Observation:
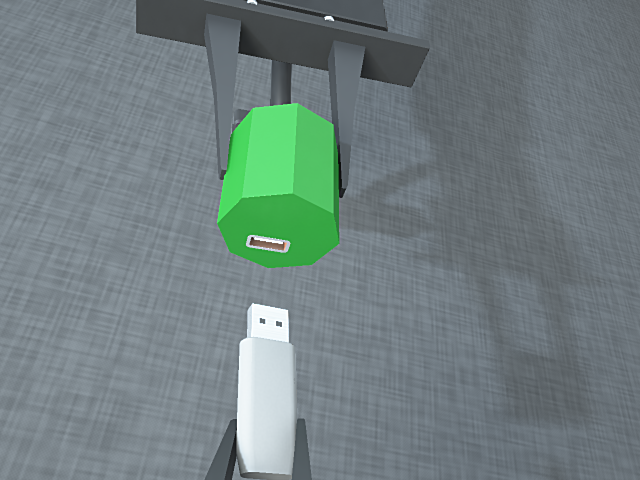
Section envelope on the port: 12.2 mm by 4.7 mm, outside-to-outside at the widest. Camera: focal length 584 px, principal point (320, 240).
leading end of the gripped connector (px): (268, 309)
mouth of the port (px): (268, 243)
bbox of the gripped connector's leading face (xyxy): [247, 302, 288, 316]
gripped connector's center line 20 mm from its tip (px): (267, 369)
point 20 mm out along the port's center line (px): (263, 294)
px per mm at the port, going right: 3.0
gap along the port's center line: 25.2 mm
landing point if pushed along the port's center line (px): (272, 245)
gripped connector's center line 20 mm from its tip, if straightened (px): (263, 368)

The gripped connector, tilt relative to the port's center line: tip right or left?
left

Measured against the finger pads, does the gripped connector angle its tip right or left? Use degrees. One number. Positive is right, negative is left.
-3

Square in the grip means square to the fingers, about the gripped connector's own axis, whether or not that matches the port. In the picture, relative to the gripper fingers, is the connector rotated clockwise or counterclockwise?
It's rotated clockwise.

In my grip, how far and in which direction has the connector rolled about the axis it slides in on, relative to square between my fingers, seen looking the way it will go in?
27° clockwise

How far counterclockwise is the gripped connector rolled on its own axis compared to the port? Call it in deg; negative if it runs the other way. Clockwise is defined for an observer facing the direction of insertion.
-11

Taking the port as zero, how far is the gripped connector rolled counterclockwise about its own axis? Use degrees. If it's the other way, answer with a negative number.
-11

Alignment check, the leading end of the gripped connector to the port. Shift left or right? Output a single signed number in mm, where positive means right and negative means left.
-1.7

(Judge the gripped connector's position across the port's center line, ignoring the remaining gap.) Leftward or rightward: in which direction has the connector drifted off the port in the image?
Rightward

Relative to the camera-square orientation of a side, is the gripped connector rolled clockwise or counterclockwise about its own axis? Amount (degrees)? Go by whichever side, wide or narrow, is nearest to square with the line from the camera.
21° clockwise
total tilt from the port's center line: 4°
